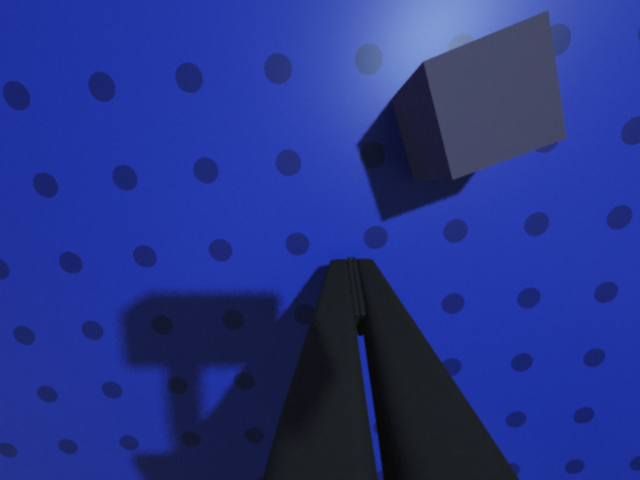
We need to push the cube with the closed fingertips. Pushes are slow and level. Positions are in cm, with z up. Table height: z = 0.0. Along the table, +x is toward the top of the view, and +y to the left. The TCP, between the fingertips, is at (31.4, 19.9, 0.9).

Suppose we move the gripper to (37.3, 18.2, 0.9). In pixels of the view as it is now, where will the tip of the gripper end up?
(407, 96)

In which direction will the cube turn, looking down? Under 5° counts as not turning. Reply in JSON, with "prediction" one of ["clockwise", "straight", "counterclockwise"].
{"prediction": "clockwise"}

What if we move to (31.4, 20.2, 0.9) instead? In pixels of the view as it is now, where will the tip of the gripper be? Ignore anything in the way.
(342, 267)

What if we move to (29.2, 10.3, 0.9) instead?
(591, 321)

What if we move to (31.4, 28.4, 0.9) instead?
(127, 266)

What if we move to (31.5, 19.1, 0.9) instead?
(372, 266)

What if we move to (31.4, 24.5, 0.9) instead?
(227, 267)
